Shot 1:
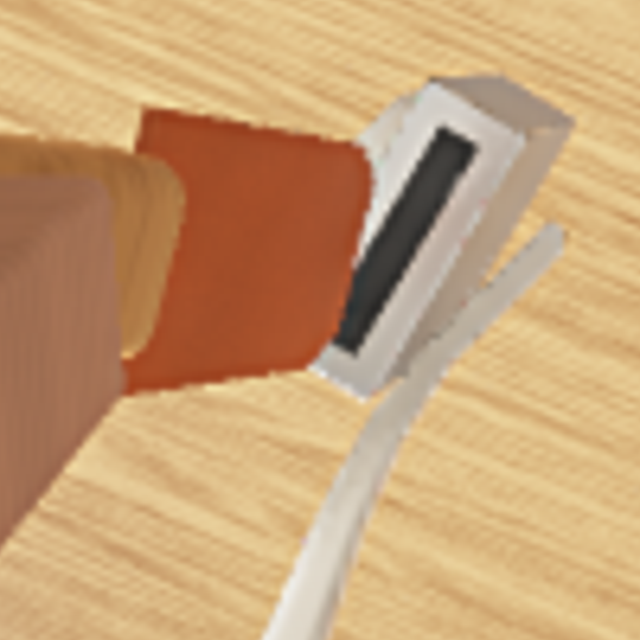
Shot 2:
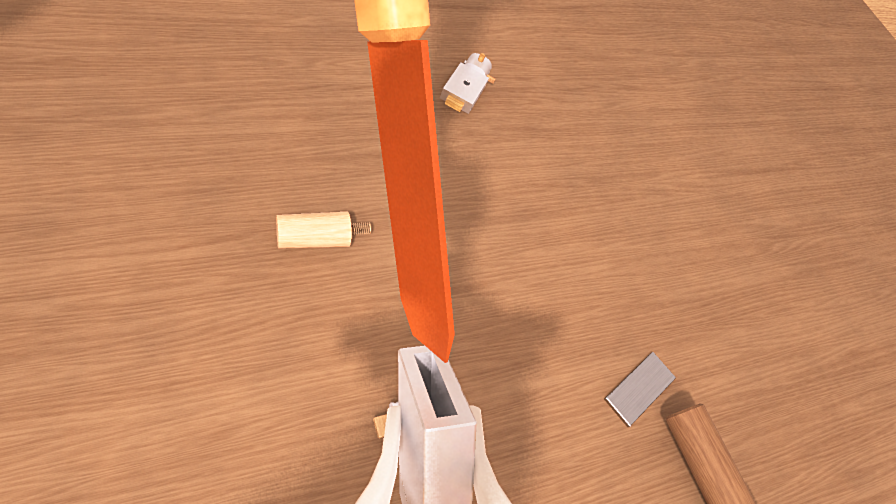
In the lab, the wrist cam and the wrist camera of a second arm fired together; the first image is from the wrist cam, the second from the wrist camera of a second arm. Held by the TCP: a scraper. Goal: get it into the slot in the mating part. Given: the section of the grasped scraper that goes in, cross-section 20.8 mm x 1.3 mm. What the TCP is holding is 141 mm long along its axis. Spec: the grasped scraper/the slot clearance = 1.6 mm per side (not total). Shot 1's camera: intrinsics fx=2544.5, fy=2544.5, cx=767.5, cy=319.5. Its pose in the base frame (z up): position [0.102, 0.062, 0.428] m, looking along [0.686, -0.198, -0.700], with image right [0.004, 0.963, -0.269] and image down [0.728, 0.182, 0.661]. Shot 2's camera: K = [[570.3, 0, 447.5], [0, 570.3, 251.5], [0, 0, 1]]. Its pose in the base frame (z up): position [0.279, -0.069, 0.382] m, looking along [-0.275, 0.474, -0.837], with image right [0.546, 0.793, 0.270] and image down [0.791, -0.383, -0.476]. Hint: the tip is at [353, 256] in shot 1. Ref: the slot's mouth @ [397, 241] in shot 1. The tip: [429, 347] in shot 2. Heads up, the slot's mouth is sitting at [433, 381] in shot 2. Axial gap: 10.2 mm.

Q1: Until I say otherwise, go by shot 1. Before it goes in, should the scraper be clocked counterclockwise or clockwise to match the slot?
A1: clockwise

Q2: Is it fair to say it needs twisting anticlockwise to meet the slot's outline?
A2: No

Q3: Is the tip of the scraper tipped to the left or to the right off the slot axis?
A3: right

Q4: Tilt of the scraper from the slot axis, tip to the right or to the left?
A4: right

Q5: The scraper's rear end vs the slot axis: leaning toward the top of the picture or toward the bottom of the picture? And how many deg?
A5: 5° up

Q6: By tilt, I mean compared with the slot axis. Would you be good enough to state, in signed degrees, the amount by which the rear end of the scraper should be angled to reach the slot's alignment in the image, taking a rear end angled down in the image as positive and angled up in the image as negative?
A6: +5°

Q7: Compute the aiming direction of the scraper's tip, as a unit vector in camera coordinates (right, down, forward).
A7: [0.10, -0.02, 0.99]

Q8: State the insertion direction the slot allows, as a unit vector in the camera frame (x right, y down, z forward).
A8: [0.03, -0.11, 0.99]

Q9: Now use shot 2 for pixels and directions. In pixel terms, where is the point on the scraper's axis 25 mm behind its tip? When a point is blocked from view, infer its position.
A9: [417, 239]

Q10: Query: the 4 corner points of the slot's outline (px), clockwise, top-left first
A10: [413, 353], [431, 351], [457, 414], [436, 417]

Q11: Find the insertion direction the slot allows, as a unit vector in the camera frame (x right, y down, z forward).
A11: [-0.03, 0.92, 0.40]

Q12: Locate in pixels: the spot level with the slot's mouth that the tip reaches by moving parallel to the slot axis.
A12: [428, 387]

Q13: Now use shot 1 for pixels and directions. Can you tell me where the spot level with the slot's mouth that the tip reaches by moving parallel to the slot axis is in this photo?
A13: [374, 248]

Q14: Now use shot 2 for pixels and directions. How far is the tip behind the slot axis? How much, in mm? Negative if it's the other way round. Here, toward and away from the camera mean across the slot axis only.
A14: -2

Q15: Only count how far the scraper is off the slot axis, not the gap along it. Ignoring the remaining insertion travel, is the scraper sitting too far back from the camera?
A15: No.

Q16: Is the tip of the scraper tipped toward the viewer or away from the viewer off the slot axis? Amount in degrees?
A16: 1° toward

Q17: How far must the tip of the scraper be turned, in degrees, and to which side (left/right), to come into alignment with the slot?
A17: 6 degrees, left
